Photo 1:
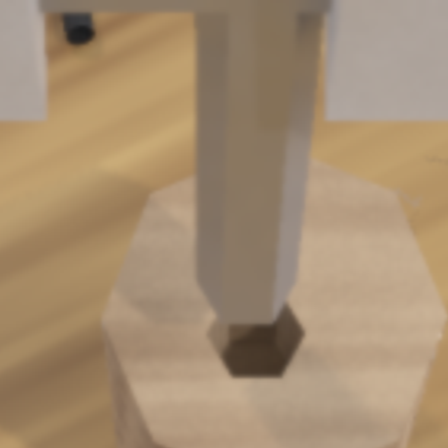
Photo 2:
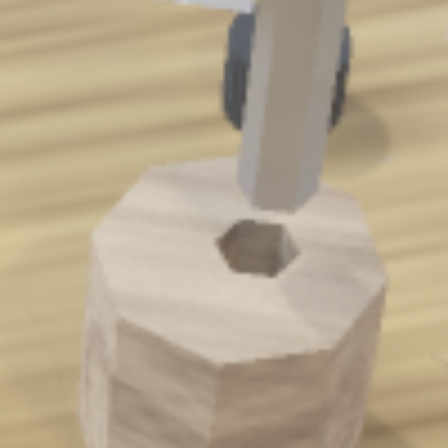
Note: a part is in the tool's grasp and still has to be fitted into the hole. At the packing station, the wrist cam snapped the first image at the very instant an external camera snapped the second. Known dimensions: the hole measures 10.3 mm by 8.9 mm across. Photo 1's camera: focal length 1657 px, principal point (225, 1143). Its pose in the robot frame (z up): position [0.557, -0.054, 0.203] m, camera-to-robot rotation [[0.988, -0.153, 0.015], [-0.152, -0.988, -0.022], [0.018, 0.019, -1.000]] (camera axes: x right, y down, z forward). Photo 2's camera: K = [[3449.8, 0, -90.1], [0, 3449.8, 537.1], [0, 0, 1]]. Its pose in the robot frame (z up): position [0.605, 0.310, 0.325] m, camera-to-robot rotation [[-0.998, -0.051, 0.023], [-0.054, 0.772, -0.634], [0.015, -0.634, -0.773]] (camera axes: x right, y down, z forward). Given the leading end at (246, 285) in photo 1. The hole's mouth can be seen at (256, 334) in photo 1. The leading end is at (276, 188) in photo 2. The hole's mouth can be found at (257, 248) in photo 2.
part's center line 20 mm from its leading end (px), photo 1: (252, 155)
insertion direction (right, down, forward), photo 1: [-0.02, -0.02, 1.00]
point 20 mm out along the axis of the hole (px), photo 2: (273, 125)
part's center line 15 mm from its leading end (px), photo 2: (289, 97)
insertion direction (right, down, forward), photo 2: [-0.01, 0.63, 0.77]
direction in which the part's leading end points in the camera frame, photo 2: [-0.01, 0.60, 0.80]
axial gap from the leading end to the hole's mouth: 10.1 mm
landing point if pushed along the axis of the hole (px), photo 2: (268, 249)
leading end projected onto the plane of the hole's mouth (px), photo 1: (243, 334)
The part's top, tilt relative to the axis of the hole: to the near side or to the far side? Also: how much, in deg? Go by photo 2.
3° to the near side
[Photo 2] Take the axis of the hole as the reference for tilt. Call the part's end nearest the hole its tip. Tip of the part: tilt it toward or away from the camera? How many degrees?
Toward, 3°
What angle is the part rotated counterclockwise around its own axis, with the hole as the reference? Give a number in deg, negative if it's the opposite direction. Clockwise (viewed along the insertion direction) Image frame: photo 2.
0
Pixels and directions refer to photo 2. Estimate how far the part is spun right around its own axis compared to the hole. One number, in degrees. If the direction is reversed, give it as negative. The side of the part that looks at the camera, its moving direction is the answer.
0
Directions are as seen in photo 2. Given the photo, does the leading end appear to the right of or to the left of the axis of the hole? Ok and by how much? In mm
1.3 mm right
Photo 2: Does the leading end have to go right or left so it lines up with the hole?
left
